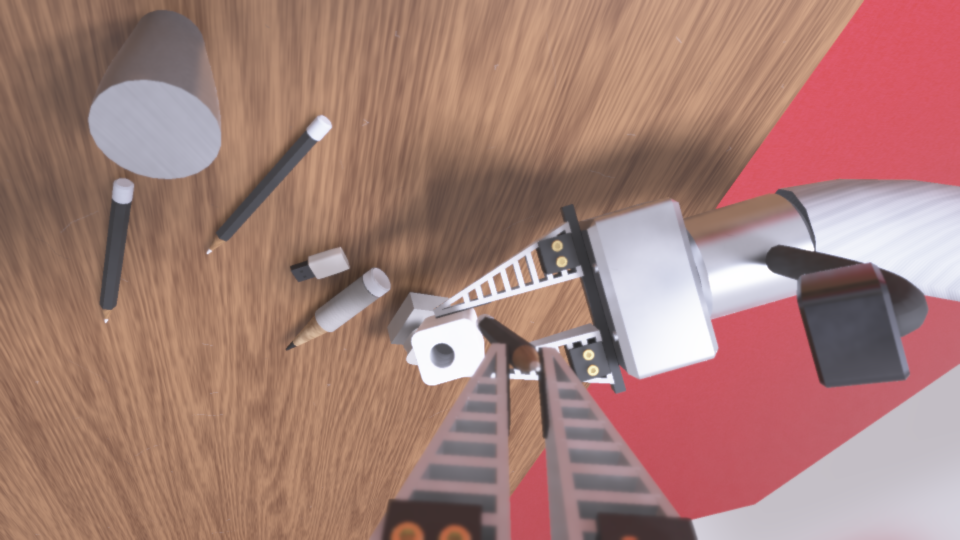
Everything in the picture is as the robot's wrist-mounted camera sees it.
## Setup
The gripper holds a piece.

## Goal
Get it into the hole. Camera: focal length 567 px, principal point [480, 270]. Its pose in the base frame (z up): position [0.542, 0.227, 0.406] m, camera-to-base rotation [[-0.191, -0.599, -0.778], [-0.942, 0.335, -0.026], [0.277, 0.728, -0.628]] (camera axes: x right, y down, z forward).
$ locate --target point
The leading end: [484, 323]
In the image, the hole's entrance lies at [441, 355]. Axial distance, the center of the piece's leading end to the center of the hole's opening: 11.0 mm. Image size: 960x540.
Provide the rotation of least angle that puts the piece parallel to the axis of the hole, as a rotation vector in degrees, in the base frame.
[-5, 0, 5]
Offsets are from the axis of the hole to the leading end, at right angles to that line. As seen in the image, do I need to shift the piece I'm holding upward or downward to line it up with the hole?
downward
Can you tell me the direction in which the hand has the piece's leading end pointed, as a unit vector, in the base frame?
[-0.75, 0.08, -0.66]
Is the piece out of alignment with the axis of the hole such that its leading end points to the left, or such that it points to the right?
Left
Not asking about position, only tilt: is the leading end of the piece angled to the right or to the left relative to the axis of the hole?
Left
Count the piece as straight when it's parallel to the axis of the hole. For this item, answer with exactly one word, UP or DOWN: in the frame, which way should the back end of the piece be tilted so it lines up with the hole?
DOWN
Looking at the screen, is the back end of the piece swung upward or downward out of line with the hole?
upward
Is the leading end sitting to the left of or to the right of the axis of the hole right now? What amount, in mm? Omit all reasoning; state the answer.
19.7 mm right
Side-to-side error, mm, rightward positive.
19.7 mm
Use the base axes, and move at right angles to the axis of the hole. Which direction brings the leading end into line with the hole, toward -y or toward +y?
+y
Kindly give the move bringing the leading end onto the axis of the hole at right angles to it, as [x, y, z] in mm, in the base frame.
[-6.9, 24.0, 5.9]
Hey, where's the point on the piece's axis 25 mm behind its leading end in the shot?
[492, 330]
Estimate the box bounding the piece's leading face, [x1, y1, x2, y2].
[477, 316, 491, 330]
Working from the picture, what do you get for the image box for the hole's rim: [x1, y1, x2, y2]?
[429, 342, 454, 368]
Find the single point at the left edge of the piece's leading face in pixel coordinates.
[477, 323]
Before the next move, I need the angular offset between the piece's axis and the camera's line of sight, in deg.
9
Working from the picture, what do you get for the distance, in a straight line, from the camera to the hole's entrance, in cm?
26.3 cm
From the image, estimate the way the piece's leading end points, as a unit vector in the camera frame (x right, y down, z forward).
[-0.11, -0.01, 0.99]
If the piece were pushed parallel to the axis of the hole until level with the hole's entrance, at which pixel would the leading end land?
[484, 319]
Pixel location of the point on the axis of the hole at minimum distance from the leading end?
[439, 360]
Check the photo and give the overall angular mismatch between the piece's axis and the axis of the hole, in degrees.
7
